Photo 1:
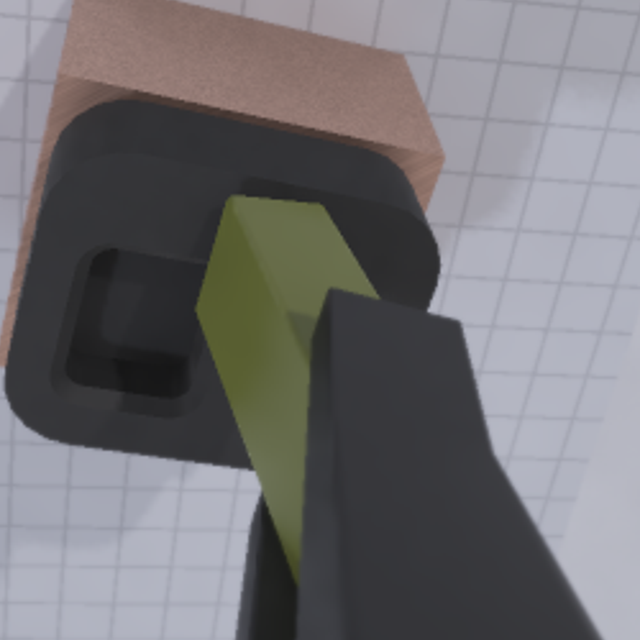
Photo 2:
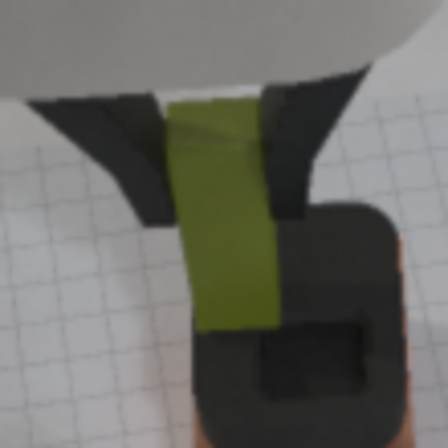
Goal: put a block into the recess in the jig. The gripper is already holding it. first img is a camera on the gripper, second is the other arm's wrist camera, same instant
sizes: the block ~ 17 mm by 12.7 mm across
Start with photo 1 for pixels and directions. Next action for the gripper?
Swing the block's back end 10 deg left and 3 deg to the near side, pivoting on its leading end. Shift the block 15 mm left and 11 mm to the far side. Then push it straight in.
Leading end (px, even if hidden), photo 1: (258, 256)
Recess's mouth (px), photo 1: (142, 334)
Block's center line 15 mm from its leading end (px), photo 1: (292, 327)
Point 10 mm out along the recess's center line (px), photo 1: (142, 382)
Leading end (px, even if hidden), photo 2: (238, 307)
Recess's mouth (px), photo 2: (313, 354)
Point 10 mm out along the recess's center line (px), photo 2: (311, 331)
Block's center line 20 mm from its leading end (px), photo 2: (229, 239)
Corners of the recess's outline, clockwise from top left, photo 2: (260, 320), (363, 315), (367, 389), (262, 395)
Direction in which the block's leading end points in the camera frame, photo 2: [0.07, 0.51, 0.86]
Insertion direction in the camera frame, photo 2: [0.07, 0.34, 0.94]
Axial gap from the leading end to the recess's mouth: 1 mm
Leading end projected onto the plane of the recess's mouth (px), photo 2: (239, 309)
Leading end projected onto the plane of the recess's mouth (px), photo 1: (257, 251)

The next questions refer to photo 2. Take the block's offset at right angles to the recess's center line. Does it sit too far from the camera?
Yes.
